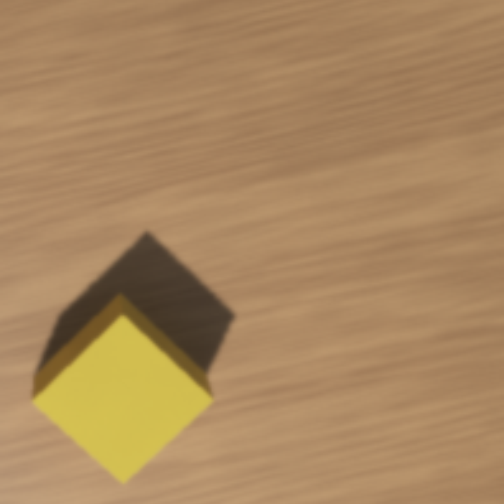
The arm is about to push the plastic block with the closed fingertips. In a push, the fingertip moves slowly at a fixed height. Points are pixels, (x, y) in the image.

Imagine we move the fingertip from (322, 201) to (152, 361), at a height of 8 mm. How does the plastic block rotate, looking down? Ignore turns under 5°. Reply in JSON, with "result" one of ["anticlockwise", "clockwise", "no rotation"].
{"result": "no rotation"}
